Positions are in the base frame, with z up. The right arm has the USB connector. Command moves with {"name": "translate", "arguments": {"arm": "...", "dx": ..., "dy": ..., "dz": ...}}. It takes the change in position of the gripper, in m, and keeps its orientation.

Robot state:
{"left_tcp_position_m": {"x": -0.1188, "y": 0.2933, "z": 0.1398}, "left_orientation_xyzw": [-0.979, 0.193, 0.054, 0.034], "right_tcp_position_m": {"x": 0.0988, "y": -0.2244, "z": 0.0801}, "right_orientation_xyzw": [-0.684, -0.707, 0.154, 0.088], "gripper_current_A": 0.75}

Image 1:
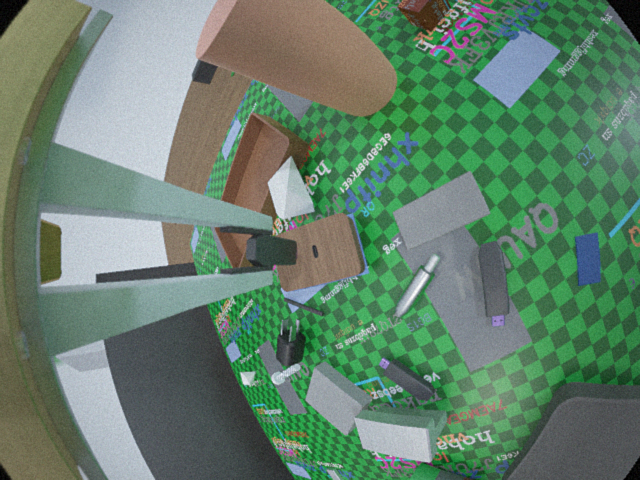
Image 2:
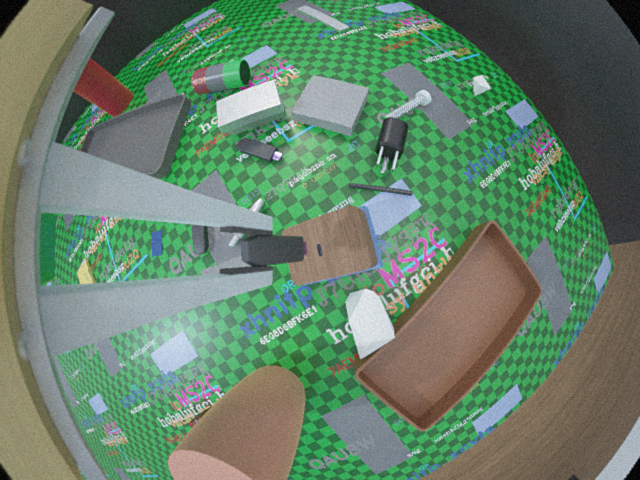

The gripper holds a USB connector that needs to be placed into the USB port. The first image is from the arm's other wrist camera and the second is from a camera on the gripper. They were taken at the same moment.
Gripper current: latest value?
0.75 A

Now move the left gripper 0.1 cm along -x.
{"name": "translate", "arguments": {"arm": "left", "dx": -0.0010, "dy": 0.0000, "dz": 0.0000}}
